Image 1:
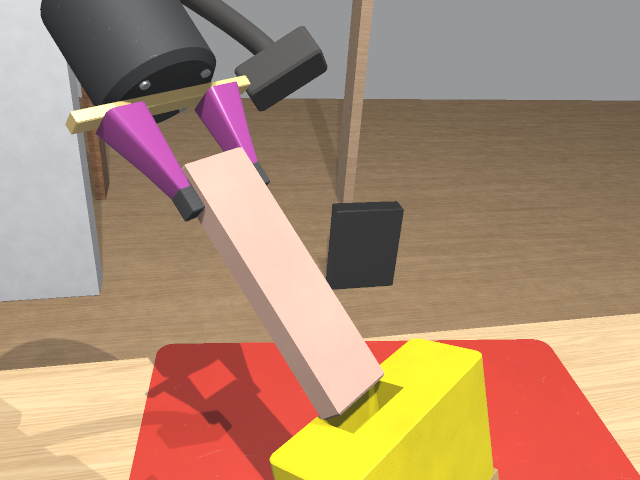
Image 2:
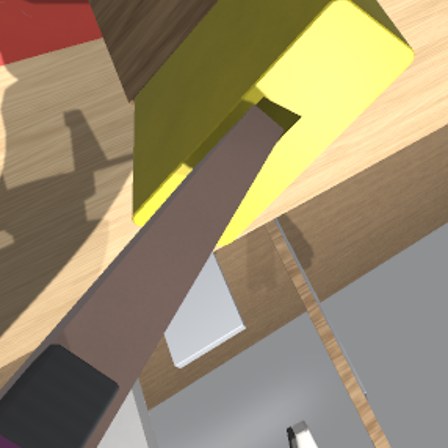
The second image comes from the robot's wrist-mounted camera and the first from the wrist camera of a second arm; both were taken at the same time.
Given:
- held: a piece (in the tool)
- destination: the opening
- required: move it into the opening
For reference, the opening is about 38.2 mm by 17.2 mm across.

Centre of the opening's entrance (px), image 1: [364, 404]
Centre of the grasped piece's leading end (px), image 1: [355, 397]
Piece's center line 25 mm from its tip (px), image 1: [325, 350]
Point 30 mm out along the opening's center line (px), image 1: [354, 344]
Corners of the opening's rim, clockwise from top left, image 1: [322, 422], [373, 378], [404, 387], [353, 433]
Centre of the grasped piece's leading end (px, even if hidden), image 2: [238, 149]
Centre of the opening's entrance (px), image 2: [247, 144]
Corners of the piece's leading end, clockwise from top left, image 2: [255, 107], [280, 128], [221, 188], [197, 169]
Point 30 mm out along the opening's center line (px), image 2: [262, 208]
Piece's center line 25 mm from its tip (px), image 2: [211, 184]
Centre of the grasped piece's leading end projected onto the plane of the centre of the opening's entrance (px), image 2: [237, 143]
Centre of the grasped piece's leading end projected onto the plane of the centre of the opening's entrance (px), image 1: [356, 403]

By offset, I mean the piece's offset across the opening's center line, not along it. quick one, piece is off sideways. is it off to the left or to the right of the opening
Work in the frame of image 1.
to the left

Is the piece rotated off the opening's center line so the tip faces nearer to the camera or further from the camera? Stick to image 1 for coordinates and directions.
Nearer

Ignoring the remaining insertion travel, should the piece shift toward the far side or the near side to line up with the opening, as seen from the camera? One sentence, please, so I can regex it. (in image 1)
It should shift toward the near side.
